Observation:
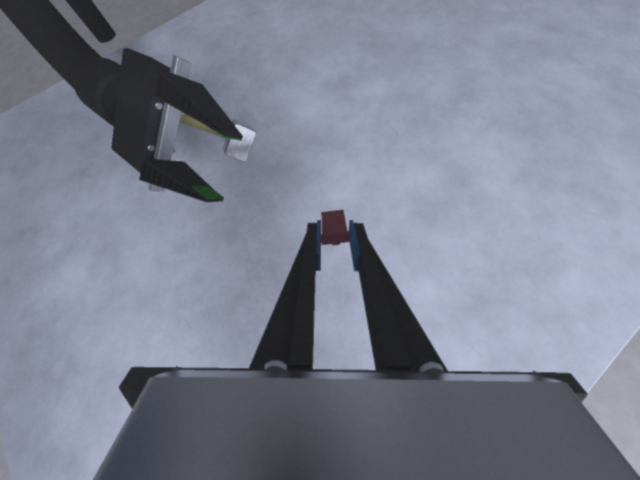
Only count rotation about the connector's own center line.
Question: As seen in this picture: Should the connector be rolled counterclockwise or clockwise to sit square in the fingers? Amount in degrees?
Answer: clockwise, 7.8°

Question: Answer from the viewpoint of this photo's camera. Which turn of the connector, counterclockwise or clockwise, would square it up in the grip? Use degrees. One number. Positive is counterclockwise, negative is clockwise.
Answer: -7.8

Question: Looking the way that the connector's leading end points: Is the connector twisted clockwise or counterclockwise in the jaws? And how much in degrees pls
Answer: counterclockwise, 7.8°
